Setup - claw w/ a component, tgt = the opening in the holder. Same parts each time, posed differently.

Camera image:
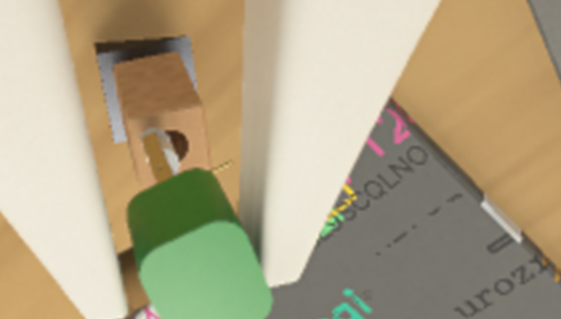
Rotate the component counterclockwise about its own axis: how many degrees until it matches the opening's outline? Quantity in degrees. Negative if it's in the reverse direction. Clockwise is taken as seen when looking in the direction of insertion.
-14
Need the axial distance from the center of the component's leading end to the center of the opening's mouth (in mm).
1.9 mm

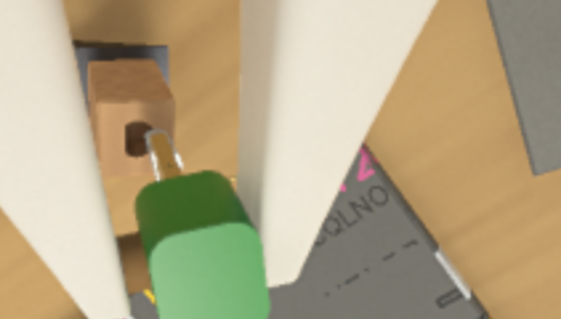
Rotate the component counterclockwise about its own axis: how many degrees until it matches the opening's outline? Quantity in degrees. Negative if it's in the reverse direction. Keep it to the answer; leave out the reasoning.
-10
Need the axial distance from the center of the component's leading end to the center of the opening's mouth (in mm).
0.5 mm

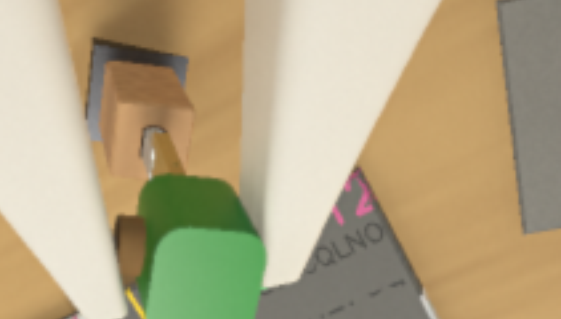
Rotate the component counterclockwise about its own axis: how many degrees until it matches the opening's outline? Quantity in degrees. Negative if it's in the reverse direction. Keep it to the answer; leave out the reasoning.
0
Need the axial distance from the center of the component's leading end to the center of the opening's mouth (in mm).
0.2 mm

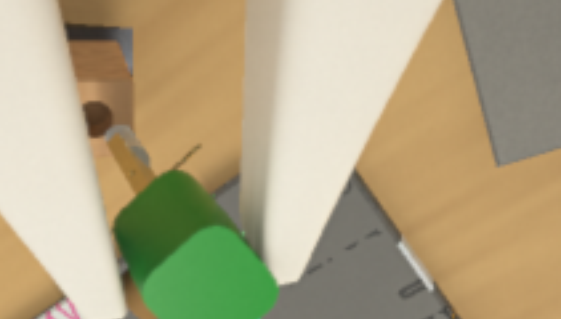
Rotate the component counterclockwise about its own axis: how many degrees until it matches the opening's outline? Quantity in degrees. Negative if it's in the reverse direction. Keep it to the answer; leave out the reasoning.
-42
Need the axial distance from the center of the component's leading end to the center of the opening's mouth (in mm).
1.2 mm

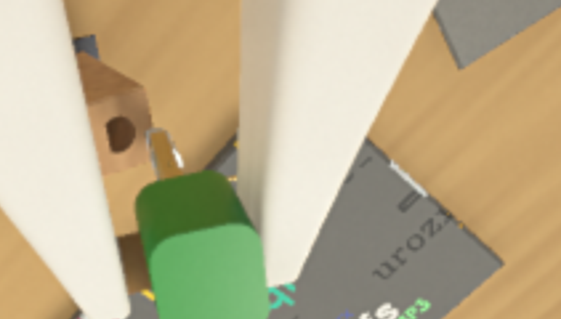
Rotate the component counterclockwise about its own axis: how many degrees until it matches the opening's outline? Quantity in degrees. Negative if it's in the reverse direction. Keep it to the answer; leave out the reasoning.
0
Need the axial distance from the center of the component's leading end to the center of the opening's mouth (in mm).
2.6 mm

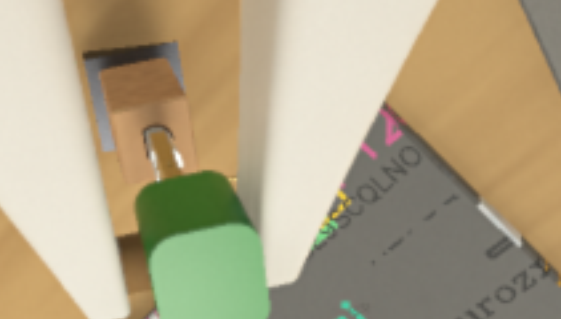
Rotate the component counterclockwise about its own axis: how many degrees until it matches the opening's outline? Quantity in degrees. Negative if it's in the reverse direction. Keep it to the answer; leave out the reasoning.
0
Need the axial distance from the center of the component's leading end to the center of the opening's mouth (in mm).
0.3 mm

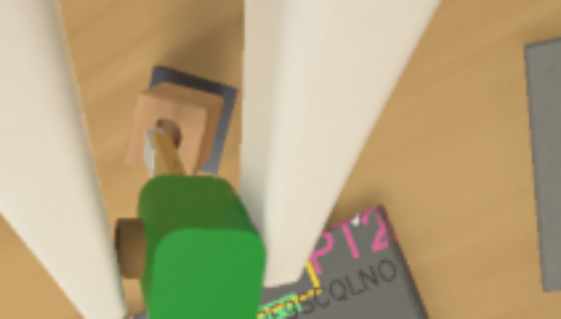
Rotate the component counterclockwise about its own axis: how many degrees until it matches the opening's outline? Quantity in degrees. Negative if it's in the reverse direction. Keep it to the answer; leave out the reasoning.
-7
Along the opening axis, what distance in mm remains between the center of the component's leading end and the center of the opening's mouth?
Hard to tell when looking along the axis: probably 6 to 21 mm. A look from the side would settle it.

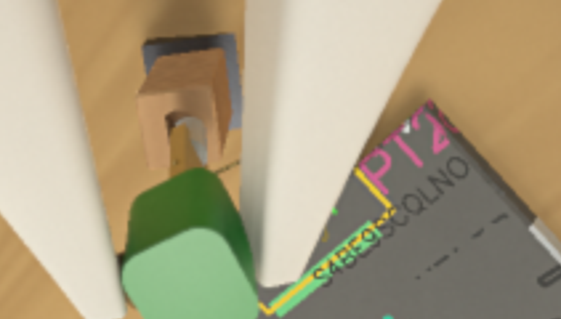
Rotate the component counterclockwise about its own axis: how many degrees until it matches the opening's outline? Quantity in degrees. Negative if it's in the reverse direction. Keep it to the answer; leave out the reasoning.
-18
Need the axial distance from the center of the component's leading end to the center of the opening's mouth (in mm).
1.0 mm
